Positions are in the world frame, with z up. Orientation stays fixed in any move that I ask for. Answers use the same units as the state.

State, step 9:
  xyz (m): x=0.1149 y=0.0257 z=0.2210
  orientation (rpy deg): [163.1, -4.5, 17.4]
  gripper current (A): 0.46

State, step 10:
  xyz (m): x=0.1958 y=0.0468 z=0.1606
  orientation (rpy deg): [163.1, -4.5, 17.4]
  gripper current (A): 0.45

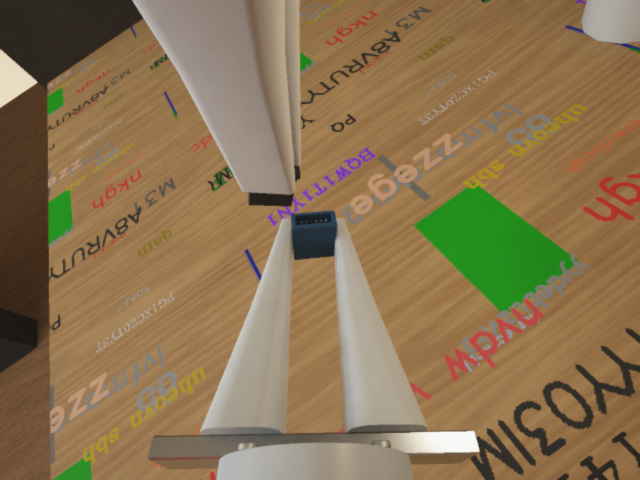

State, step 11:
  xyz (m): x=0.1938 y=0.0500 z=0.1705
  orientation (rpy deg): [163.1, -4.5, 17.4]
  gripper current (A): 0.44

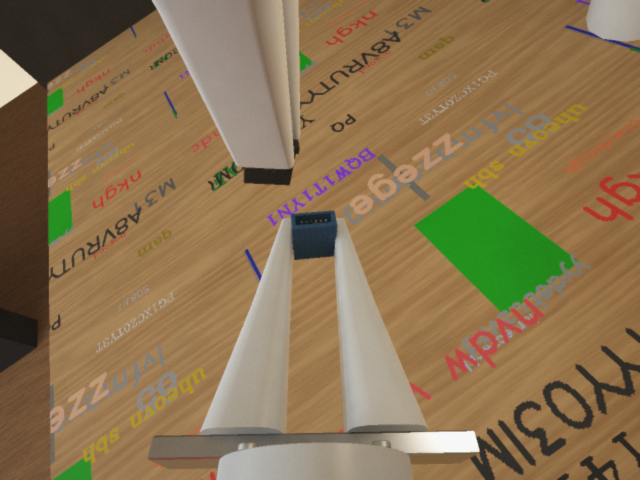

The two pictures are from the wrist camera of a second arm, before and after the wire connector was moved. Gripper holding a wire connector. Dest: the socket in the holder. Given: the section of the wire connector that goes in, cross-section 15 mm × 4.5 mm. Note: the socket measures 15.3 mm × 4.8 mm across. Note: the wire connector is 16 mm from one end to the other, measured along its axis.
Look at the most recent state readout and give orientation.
[163.1, -4.5, 17.4]

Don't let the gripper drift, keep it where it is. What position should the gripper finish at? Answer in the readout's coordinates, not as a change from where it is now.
x=0.1938 y=0.0500 z=0.1705
